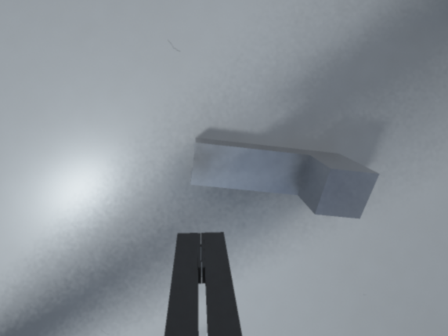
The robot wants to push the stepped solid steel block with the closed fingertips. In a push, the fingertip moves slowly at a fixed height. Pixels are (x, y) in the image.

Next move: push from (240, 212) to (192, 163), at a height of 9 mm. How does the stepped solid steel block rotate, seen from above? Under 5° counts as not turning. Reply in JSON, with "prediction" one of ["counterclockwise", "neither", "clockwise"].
{"prediction": "clockwise"}
